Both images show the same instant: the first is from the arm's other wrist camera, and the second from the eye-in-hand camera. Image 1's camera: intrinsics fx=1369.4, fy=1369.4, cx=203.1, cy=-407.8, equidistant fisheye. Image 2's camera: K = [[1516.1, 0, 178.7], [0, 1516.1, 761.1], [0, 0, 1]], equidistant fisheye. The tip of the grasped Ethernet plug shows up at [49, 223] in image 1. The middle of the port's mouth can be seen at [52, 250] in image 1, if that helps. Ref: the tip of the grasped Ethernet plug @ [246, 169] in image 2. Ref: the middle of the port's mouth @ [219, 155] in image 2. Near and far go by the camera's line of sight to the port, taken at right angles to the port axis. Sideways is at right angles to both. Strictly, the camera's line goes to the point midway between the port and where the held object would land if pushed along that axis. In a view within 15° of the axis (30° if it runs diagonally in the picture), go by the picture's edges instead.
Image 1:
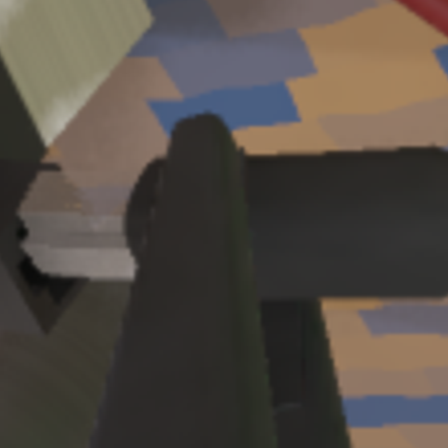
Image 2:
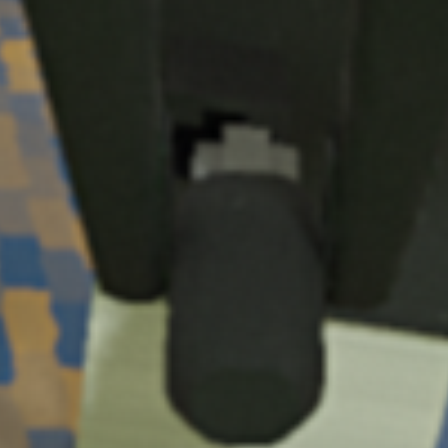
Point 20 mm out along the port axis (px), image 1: [195, 267]
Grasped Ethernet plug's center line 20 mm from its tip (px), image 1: [201, 227]
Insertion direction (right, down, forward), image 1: [-0.83, 0.19, 0.53]
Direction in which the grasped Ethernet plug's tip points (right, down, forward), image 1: [-0.87, 0.22, 0.45]
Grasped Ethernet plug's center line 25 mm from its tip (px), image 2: [245, 265]
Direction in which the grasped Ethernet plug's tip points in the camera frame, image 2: [0.04, -0.72, 0.69]
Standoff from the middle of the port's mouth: 1 mm
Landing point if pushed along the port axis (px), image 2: [246, 168]
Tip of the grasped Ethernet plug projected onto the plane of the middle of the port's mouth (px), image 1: [45, 223]

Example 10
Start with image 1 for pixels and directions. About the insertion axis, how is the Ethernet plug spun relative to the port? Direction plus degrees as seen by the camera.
CCW 7°

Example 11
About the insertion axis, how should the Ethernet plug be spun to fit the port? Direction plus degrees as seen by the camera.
CW 7°

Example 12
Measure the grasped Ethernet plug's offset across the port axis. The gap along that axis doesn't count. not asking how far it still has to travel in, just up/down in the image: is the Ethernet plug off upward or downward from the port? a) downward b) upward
b

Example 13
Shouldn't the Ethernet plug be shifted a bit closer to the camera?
No

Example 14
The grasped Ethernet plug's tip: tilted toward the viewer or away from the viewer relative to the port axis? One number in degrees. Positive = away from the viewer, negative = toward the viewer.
-4

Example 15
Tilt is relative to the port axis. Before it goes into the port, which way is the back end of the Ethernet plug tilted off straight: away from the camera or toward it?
The back end is tilted 4° away from the camera.
